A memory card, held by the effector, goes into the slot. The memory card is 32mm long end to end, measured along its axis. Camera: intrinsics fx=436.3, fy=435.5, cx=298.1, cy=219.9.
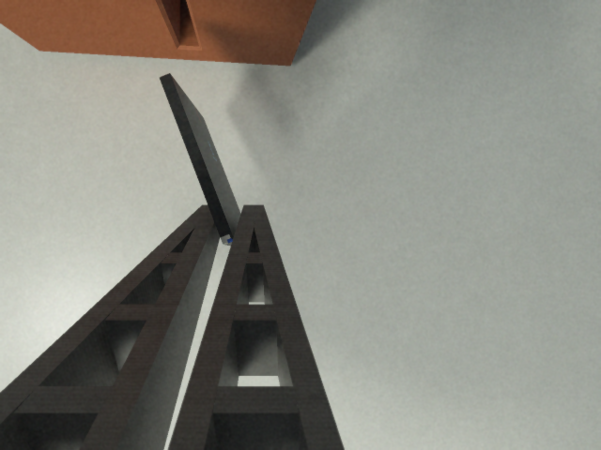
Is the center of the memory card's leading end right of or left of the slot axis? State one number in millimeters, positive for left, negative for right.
0
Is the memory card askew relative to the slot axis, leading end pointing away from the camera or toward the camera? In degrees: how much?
away, 15 degrees
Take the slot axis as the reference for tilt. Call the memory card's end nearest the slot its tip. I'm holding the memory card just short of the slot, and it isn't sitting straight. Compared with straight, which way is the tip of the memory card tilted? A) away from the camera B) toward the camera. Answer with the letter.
A
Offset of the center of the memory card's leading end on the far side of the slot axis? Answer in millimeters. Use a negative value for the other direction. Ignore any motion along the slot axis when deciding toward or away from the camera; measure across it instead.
-1
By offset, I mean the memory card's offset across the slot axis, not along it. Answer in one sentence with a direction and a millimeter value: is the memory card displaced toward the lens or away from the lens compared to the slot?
It is displaced 1 mm toward the lens.
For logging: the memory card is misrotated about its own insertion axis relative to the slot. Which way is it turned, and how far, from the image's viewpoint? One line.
counterclockwise 8 degrees
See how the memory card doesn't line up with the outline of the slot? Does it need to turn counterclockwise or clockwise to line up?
clockwise
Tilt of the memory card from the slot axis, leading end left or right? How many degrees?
left, 20 degrees
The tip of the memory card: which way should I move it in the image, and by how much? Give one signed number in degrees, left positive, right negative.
-20°
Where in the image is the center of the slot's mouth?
(182, 28)
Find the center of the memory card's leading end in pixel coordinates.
(184, 99)
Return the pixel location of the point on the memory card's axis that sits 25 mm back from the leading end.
(227, 212)
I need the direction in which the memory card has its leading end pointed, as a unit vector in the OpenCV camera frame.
[-0.37, -0.92, 0.10]
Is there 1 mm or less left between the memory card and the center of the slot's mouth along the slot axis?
no
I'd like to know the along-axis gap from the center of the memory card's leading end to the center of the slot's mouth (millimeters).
15 mm
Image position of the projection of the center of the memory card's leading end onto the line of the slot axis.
(181, 100)
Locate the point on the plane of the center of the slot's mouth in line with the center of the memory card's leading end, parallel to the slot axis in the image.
(184, 25)
